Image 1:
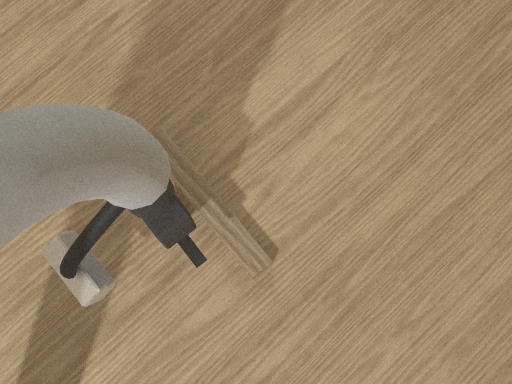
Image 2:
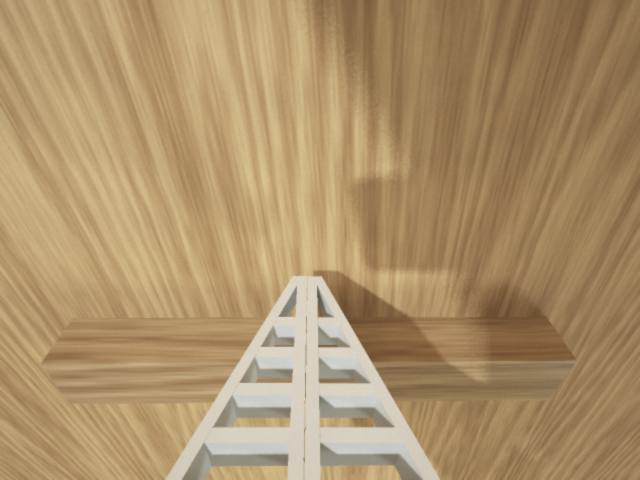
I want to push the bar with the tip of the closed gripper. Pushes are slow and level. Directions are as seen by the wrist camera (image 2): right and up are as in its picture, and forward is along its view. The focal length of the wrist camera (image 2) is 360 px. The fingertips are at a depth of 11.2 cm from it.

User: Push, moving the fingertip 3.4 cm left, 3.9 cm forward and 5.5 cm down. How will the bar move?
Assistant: It slides, and turns counterclockwise by about 20° (seen from above).
